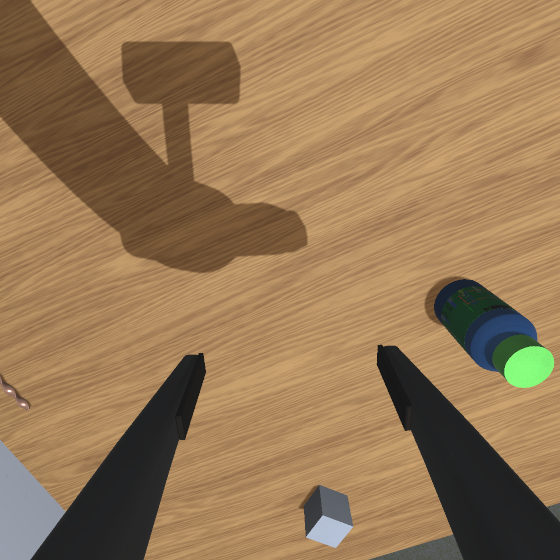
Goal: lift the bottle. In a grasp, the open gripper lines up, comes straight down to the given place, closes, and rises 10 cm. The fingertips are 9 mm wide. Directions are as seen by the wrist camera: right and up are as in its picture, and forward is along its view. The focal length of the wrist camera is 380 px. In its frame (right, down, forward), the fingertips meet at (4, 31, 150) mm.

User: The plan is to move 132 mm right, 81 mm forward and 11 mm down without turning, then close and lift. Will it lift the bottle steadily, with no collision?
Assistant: Yes.
